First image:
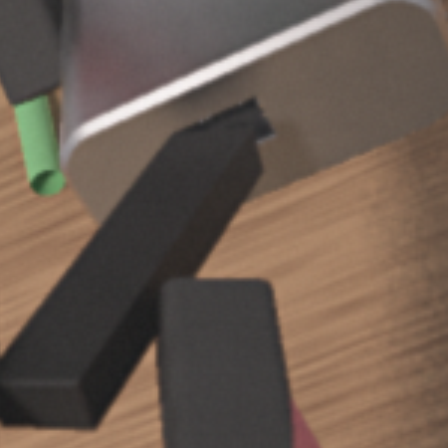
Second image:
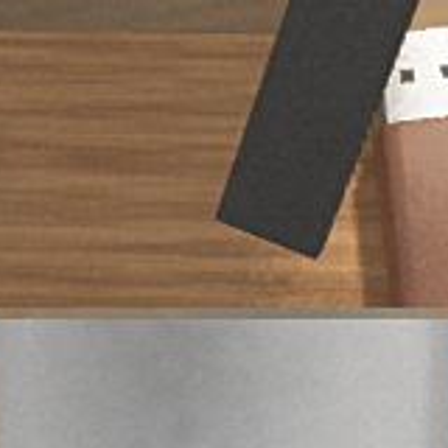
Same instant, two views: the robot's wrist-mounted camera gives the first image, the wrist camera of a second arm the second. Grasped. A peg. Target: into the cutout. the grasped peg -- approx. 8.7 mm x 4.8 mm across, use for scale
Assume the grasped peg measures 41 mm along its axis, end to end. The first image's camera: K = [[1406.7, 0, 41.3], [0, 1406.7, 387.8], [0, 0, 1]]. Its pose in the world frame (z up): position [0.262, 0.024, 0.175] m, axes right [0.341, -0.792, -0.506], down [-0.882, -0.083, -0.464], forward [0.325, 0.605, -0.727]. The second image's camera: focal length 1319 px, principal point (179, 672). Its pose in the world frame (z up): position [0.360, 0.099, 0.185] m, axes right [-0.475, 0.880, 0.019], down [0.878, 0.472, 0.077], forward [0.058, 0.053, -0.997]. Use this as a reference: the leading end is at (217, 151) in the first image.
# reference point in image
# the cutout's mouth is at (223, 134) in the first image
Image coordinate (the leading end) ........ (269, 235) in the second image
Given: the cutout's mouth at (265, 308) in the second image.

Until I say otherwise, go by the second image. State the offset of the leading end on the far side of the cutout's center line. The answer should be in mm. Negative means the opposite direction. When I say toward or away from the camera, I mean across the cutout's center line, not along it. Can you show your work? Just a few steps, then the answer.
The second image: leading end at (269, 235), cutout at (265, 308)
The first image: leading end at (217, 151), cutout at (223, 134)
Let g be the gap along the axis, d the offset away from the second image's camera, and s the offset to the right in the second image
s ≈ 0.2 mm
In the second image it looks 5.5 mm out along the axis: 1.0 g = 5.5
In the first image it looks 1.5 mm out along the axis: 0.58 g + 0.79 d + 0.21 s = 1.5
Solving: g = 5.5 mm, d = -2.2 mm
Answer: -2.2

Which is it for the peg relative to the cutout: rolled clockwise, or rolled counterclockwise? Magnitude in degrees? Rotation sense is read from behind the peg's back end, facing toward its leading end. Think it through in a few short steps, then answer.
Across its leading end, its midline runs from (218, 215) to (320, 256)
Matched to the cutout, that would run from (218, 217) to (320, 254)
So it's rolled about 10° clockwise
Answer: Clockwise, 10°

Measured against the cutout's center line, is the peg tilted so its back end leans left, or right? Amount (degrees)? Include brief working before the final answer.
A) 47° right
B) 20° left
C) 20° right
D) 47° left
Leading end at (269, 235)
10 mm back along its center line: (316, 107)
If it were straight, that would be at (271, 99)
The difference has a component of 44.1 px right
At about 13.11 px/mm, that's 44.1 / 13.11 = 3.4 mm
Its back end leans asin(3.4 / 10) = 20° that way, so its leading end points left
Answer: C

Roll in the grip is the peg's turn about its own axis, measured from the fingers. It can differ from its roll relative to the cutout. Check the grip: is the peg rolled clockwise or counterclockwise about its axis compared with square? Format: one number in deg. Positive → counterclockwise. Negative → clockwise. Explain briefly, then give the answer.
Across its leading end, its midline runs from (218, 215) to (320, 256)
Square in the fingers, that would run from (224, 214) to (315, 258)
So it's rolled about 19° counterclockwise
Answer: +19

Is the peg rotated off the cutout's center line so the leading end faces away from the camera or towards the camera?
Away

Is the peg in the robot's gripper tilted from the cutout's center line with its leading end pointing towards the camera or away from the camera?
Away
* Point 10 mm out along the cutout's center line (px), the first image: (231, 195)
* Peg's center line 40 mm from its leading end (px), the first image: (42, 399)
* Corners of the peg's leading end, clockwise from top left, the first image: (171, 133), (254, 126), (265, 170), (183, 176)
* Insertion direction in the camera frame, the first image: [0.02, -0.71, 0.70]
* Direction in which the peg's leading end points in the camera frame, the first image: [0.42, -0.59, 0.68]
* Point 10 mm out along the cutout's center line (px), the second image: (267, 178)
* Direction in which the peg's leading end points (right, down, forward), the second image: [-0.32, 0.81, 0.49]
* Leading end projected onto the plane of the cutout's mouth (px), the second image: (268, 308)
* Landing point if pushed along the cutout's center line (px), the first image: (213, 118)
